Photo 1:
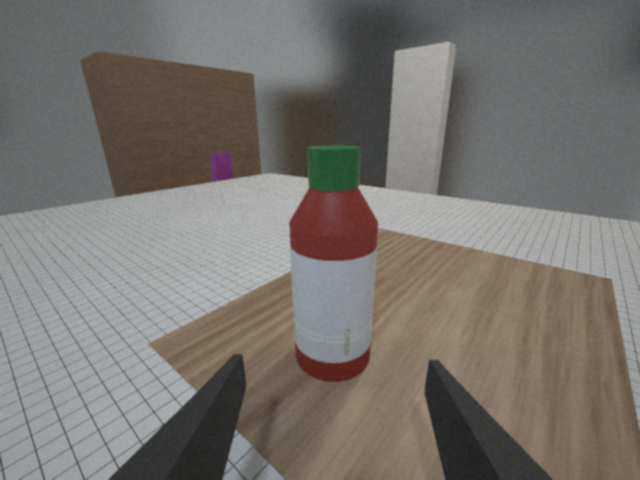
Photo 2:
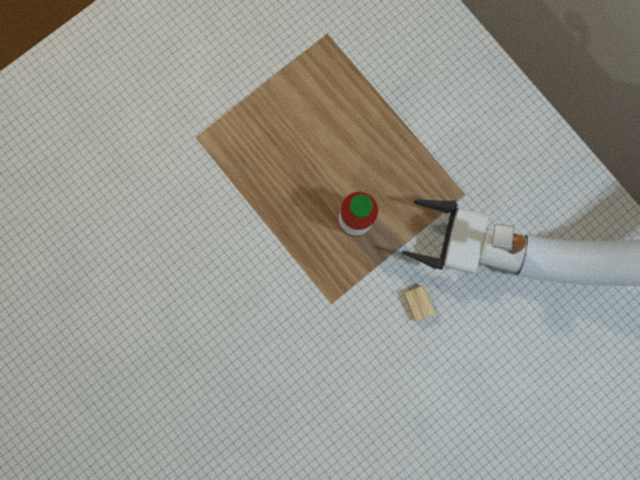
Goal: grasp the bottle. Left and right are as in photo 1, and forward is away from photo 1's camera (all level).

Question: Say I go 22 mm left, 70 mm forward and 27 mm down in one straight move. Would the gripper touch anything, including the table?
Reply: Yes
